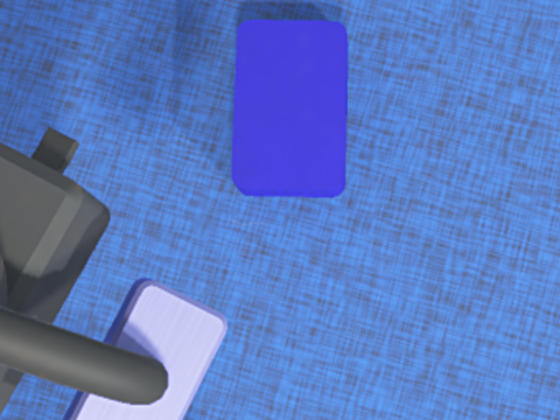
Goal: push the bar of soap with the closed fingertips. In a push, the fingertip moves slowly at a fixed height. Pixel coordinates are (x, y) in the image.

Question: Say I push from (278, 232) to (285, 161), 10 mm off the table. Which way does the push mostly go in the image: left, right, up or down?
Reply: up

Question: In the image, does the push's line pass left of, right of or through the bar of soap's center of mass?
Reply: Through it

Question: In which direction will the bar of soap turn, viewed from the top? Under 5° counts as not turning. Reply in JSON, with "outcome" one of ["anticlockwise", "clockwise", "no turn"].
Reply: {"outcome": "no turn"}
